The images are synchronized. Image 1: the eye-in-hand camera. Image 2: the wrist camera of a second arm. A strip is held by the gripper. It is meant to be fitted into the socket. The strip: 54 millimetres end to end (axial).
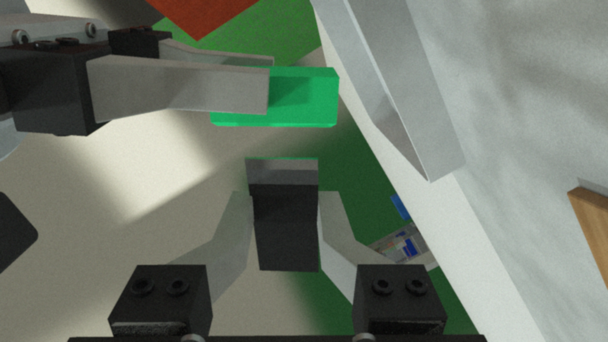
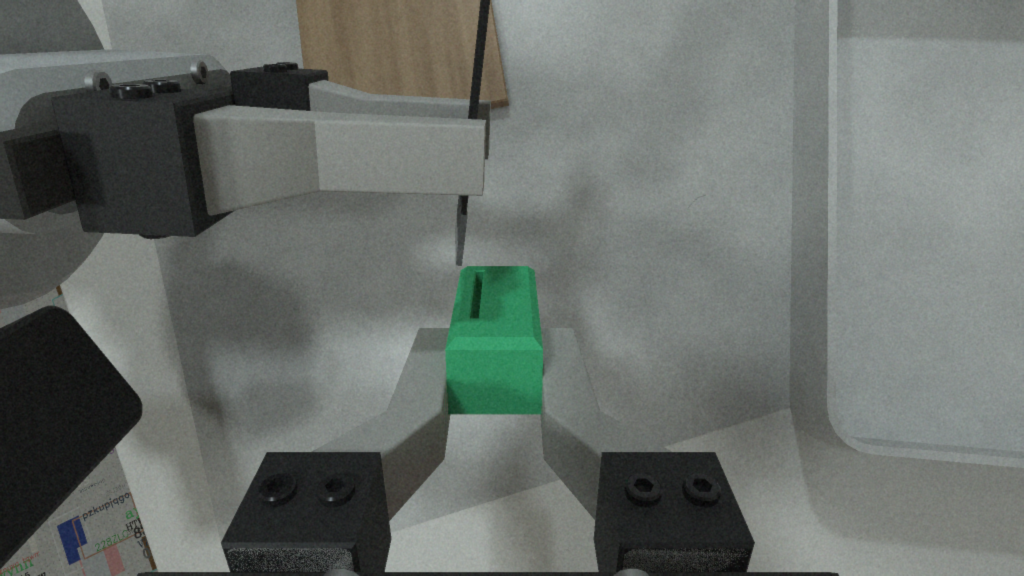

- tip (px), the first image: (281, 158)
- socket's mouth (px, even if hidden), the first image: (282, 123)
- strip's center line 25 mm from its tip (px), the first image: (285, 216)
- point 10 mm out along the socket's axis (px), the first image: (282, 152)
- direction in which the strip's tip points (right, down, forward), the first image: [-0.03, -0.84, -0.54]
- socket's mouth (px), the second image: (477, 292)
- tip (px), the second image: (458, 246)
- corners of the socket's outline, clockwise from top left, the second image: (476, 270), (483, 270), (478, 317), (469, 317)
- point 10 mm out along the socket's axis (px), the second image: (476, 248)
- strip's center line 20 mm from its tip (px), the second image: (468, 150)
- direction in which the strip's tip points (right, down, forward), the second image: [-0.13, 0.93, 0.34]
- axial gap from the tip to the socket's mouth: 11 mm
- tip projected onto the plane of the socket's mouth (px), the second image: (459, 292)
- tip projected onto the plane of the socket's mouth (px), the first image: (281, 127)

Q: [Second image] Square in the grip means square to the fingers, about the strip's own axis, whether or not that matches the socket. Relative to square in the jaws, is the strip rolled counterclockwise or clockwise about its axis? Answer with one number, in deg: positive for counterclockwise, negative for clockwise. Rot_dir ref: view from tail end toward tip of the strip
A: 5

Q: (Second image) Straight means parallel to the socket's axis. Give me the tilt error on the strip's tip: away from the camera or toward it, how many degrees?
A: Toward the camera, 2°

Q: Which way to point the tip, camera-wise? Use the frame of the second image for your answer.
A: Away from the camera.

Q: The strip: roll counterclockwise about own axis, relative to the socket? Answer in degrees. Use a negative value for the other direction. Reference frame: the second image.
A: 5

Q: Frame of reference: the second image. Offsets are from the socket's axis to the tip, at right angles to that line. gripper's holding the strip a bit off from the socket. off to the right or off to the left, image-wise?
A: to the left

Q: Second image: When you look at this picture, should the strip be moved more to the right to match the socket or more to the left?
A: right

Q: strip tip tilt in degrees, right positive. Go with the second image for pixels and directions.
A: -8

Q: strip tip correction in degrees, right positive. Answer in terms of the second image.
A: 8

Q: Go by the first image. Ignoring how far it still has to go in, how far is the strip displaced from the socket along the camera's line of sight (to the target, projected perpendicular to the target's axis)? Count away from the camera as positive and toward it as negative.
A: -4 mm
